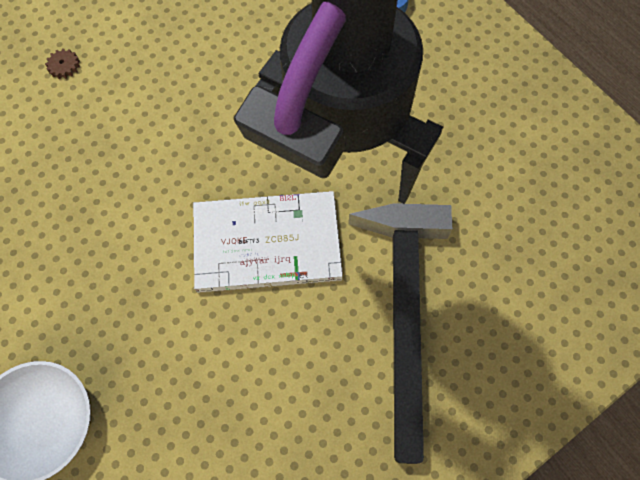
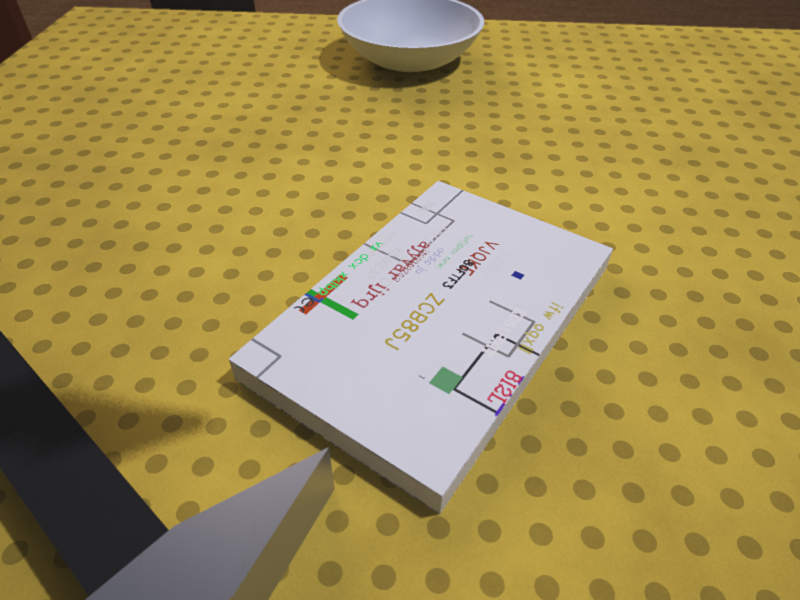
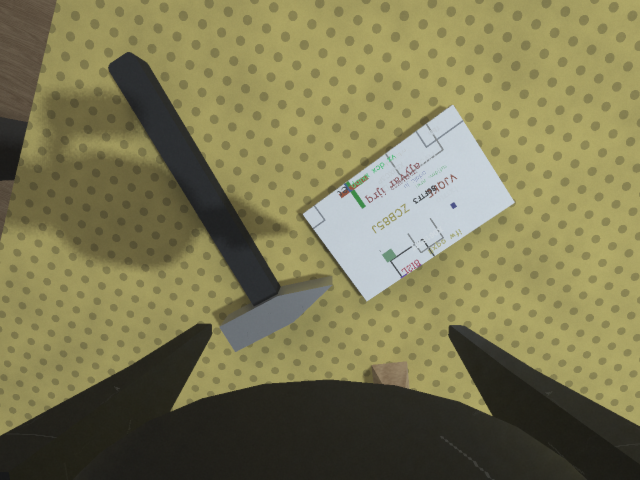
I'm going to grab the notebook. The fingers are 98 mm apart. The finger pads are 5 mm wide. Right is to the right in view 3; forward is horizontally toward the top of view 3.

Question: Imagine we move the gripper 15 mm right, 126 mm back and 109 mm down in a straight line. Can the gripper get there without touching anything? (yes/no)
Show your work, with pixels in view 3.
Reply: Path of the gripper's tip: (329, 329) to (347, 415)
Height above the table: 157 mm to 48 mm
Nothing is in the way.
Answer: yes
